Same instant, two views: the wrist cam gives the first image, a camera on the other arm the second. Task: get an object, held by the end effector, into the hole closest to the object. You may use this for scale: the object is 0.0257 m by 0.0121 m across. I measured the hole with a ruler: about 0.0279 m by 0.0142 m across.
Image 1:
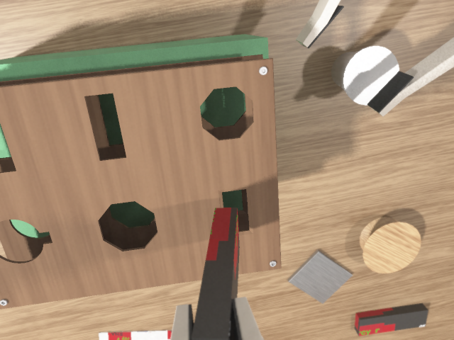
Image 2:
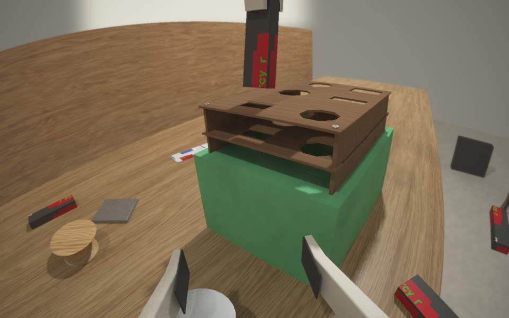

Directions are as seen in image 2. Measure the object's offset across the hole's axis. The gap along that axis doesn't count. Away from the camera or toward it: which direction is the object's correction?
Toward the camera.

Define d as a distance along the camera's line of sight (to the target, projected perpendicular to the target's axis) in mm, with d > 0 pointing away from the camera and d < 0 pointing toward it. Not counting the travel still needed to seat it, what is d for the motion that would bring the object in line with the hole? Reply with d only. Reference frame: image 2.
-6.0

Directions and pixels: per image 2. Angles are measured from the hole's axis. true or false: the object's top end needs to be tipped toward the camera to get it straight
true

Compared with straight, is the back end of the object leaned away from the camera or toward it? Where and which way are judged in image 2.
Away from the camera

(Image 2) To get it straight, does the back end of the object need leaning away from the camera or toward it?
Toward the camera

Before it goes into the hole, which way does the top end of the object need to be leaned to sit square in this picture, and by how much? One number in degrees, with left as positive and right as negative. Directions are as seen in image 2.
6°

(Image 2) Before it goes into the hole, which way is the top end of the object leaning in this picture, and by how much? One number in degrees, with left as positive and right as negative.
-6°

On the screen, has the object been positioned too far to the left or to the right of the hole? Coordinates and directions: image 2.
It has been positioned too far to the right.

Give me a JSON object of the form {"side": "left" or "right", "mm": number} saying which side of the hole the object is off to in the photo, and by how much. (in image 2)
{"side": "right", "mm": 3.3}

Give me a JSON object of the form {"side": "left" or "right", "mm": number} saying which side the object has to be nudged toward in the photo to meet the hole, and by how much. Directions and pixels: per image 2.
{"side": "left", "mm": 3.3}
